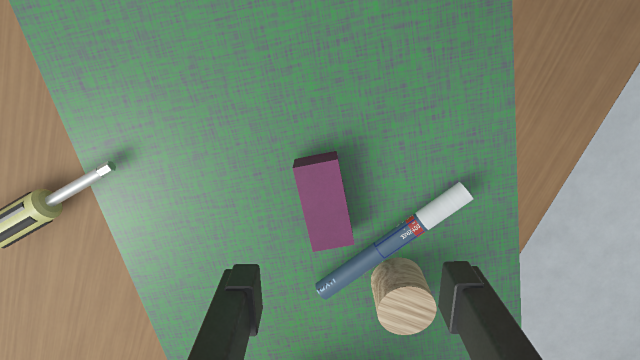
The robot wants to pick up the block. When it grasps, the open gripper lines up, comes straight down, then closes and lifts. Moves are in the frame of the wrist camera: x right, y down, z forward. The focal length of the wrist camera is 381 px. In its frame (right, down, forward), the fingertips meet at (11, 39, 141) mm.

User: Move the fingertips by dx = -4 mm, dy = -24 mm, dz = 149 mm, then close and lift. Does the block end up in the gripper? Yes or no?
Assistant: Yes

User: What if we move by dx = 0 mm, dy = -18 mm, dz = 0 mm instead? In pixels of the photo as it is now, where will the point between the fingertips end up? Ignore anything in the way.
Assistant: (350, 237)

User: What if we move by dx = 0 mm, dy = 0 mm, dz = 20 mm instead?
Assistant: (346, 273)
